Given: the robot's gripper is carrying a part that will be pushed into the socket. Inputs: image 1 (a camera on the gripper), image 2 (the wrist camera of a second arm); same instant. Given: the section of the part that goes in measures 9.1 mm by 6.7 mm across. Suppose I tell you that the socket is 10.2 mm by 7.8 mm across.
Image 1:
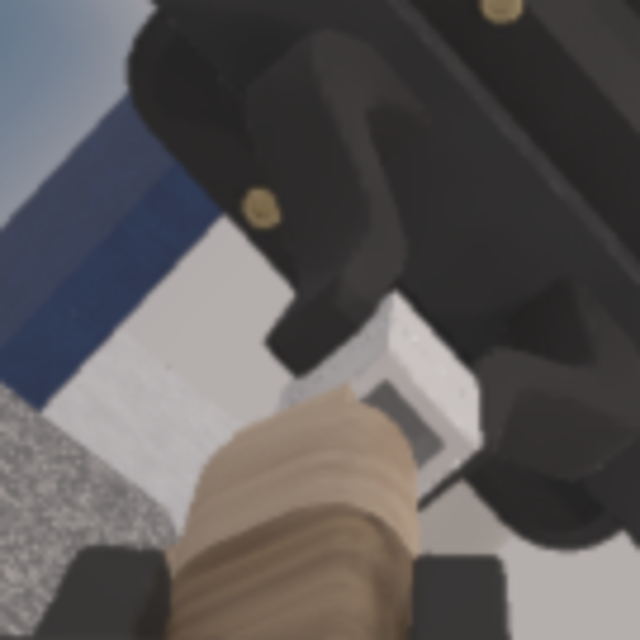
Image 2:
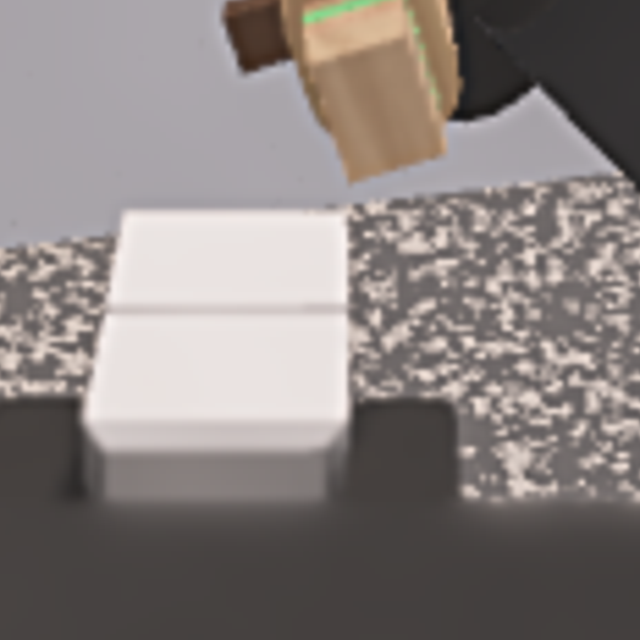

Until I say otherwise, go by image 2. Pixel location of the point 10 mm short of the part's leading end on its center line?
[372, 53]
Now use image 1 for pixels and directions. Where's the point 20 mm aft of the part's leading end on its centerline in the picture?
[299, 533]
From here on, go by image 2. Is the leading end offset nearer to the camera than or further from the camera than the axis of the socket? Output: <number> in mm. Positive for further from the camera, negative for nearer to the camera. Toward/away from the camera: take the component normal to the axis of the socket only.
-2.6
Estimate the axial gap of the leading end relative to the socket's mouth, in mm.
25.9
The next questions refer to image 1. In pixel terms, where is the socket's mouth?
[371, 450]
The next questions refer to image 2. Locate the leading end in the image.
[377, 110]
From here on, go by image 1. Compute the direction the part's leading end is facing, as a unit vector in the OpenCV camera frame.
[0.01, -0.16, 0.99]
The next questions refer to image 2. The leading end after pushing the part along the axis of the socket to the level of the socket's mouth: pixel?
[383, 289]
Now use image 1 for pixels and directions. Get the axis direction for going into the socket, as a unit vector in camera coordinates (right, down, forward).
[0.04, -0.15, 0.99]
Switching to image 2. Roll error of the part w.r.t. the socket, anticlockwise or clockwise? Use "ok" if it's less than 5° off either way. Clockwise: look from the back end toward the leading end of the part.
Clockwise
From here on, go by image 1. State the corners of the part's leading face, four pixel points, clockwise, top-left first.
[238, 431], [346, 383], [383, 461], [274, 508]
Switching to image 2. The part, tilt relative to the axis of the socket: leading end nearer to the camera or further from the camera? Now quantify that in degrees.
1° further
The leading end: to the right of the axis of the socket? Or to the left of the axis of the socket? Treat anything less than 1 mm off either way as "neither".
Right
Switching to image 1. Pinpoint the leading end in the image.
[310, 446]
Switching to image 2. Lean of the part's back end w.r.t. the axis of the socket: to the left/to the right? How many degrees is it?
1° left
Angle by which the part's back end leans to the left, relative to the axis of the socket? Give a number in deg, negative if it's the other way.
1
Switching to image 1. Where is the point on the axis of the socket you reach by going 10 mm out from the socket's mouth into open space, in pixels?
[367, 483]
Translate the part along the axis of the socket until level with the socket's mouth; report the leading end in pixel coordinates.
[329, 364]
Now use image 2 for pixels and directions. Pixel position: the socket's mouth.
[238, 328]
